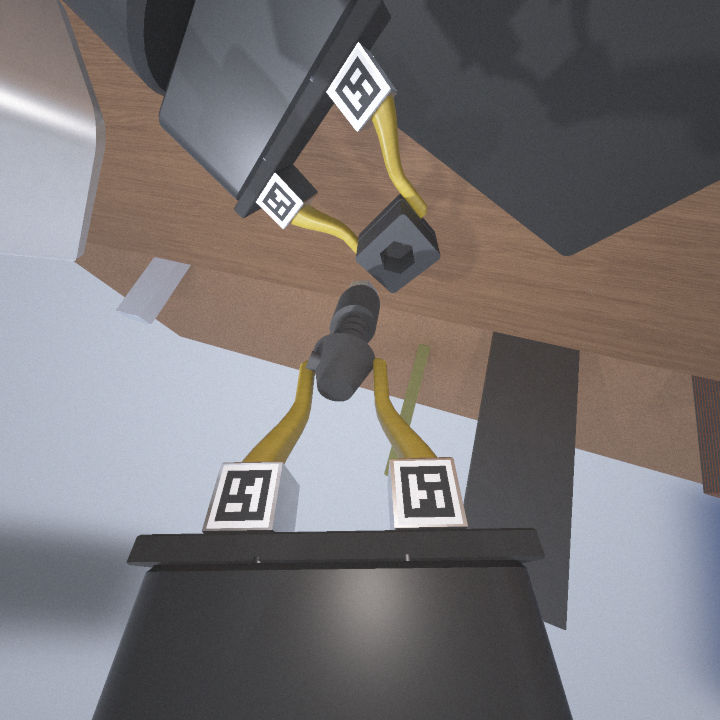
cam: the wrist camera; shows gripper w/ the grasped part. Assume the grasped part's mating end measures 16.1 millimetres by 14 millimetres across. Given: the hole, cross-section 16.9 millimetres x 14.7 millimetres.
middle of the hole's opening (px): [397, 258]
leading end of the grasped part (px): [362, 292]
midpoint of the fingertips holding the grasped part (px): [343, 362]
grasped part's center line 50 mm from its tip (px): [343, 361]
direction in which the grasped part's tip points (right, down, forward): [0.16, -0.70, 0.69]
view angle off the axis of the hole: 29.6°
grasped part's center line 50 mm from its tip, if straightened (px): [355, 368]
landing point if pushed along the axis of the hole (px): [362, 291]
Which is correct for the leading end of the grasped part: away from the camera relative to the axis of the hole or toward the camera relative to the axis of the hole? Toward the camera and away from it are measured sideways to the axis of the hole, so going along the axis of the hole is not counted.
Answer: away
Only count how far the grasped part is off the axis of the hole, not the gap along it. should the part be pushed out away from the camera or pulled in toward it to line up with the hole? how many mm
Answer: pulled in toward the camera, 18.5 mm
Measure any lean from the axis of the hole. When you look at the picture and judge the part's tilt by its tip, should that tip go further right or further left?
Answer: The tip should go further left.
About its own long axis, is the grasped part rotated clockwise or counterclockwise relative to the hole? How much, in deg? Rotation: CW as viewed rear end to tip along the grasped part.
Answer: counterclockwise, 22.6°
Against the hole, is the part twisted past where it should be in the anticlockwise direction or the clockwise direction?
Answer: anticlockwise
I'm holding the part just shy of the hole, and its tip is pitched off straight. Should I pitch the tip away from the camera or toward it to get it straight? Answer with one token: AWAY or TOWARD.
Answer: TOWARD
